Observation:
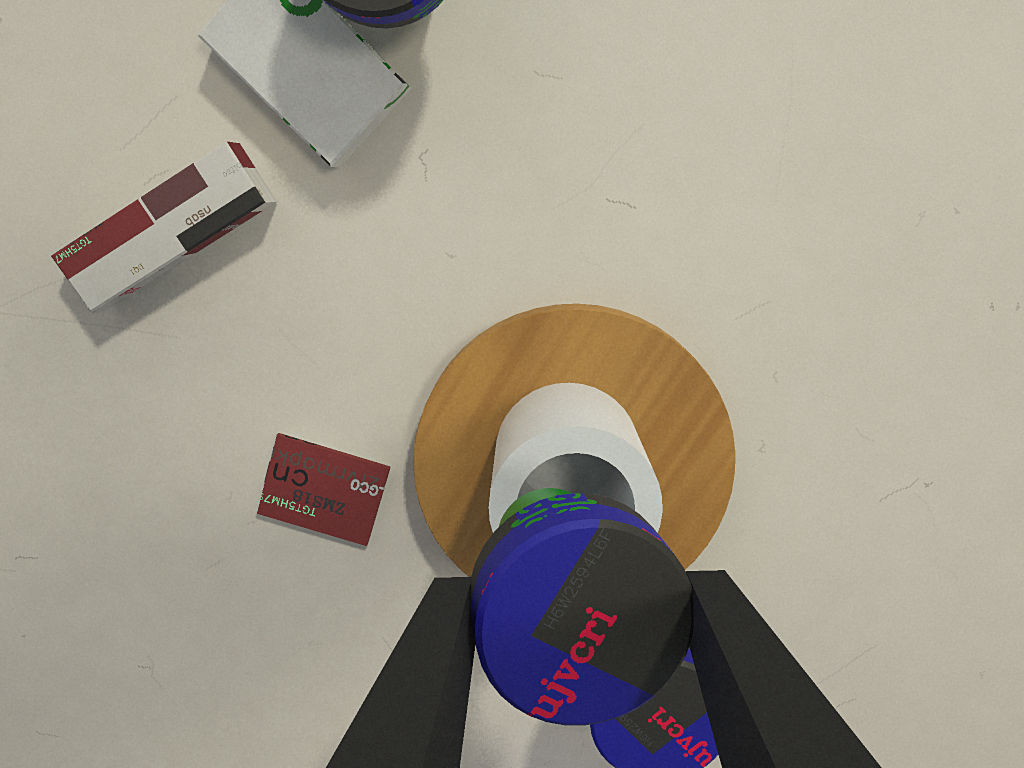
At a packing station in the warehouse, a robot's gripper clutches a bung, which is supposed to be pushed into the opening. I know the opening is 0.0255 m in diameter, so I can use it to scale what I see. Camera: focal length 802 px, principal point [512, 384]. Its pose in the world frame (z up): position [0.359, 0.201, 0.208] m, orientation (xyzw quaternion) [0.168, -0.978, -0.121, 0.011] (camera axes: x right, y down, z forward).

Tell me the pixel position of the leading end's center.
[547, 536]
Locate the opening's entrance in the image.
[575, 509]
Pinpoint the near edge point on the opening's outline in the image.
[570, 453]
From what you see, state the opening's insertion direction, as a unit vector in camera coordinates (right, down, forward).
[0.02, -0.24, 0.97]
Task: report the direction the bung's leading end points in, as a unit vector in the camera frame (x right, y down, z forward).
[-0.13, -0.20, 0.97]
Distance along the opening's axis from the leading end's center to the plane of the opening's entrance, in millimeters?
13.3 mm
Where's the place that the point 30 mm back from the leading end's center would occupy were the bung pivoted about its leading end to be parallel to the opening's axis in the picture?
[551, 614]
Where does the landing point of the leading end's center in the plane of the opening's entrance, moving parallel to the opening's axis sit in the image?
[545, 509]
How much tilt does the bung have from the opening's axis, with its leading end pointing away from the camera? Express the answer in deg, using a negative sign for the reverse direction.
1
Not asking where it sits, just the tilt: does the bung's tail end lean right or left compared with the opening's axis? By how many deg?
right, 9°
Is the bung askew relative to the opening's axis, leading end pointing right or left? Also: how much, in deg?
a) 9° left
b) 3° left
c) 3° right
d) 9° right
a
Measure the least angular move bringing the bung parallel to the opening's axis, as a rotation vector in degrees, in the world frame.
[-5, 7, 0]
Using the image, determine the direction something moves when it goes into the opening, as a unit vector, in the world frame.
[0.00, 0.00, -1.00]
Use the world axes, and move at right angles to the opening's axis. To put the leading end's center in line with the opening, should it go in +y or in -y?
-y
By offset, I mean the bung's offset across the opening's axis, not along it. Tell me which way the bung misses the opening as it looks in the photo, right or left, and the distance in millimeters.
Left, 6.3 millimeters
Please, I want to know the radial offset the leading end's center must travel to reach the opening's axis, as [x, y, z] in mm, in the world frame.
[-6.0, -2.2, 0.0]
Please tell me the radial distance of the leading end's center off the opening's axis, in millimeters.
6.4 mm
